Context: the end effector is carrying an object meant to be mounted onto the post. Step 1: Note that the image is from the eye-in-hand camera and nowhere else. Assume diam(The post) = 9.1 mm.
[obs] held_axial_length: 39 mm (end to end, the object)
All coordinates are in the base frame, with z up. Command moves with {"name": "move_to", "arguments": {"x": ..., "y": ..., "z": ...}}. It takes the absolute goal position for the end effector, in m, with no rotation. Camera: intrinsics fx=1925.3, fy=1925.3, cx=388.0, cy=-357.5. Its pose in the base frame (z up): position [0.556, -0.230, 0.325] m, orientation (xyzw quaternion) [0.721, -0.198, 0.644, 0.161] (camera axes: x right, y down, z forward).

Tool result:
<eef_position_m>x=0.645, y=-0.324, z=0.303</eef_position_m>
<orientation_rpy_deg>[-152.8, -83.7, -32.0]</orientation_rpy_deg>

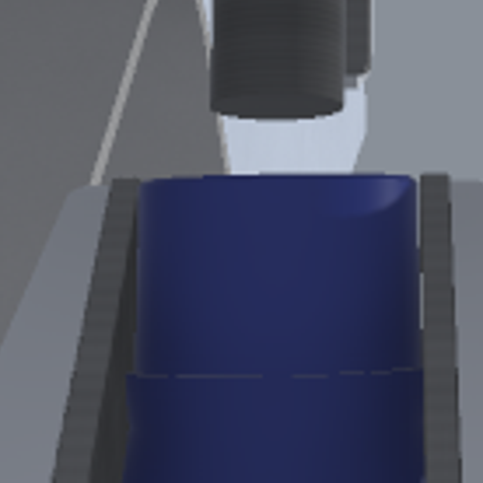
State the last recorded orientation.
[-152.8, -83.7, -32.0]
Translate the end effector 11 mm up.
{"name": "move_to", "arguments": {"x": 0.645, "y": -0.324, "z": 0.314}}
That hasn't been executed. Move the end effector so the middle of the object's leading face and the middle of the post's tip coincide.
{"name": "move_to", "arguments": {"x": 0.653, "y": -0.325, "z": 0.302}}
